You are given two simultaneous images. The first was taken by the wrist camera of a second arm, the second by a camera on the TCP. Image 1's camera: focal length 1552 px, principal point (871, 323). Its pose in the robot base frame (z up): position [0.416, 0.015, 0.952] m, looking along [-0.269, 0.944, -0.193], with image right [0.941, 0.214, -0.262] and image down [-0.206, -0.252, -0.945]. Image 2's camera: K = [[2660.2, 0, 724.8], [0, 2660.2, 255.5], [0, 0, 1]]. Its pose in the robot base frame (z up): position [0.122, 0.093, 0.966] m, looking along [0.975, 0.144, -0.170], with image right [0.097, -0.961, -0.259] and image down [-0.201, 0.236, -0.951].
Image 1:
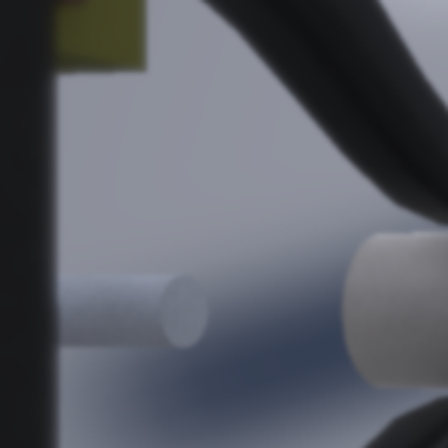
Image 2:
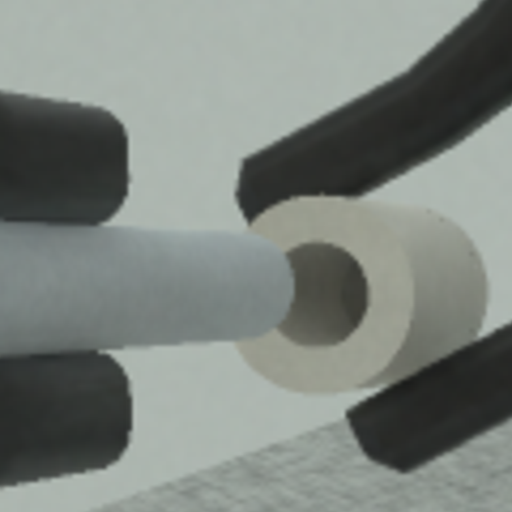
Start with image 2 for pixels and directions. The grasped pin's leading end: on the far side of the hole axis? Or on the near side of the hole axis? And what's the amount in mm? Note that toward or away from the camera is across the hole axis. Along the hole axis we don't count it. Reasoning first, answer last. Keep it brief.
Image 2: tip at (242, 286), hole at (317, 295)
Image 1: tip at (184, 310), hole at (385, 311)
Let g be the gap along the axis, d the offset away from image 2's camera, and s the offset downward in image 2
s ≈ -0.8 mm
In image 2 it looks 5.3 mm out along the axis: 0.3 g + 0.95 d + 0.01 s = 5.3
In image 1 it looks 20.2 mm out along the axis: 0.86 g - 0.45 d - 0.23 s = 20.2
Solving: g = 22.5 mm, d = -1.5 mm
Final answer: near side, 1.5 mm
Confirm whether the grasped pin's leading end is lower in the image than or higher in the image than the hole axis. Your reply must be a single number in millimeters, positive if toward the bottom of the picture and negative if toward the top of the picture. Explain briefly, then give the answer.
Tip at (242, 286), hole at (317, 295)
Gap along the axis ≈ 22.4 mm
Pushed straight in, it lands at (334, 285)
Its miss has a component of 9.7 px toward the top of the picture
Scale that way ≈ 12.53 px/mm
Offset = 9.7 / 12.53 = 0.8 mm
Final answer: -0.8
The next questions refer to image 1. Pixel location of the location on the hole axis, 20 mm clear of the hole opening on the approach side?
(214, 311)
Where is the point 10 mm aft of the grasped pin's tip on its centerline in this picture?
(101, 311)
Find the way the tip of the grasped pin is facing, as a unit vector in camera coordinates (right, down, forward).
[0.98, 0.00, -0.22]
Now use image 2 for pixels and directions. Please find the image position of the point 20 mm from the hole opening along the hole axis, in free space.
(233, 297)
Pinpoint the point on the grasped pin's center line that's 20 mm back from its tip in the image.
(139, 287)
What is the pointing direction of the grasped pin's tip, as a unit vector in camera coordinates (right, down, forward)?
[0.15, 0.01, 0.99]
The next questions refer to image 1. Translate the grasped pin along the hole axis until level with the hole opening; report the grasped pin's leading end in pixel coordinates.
(376, 310)
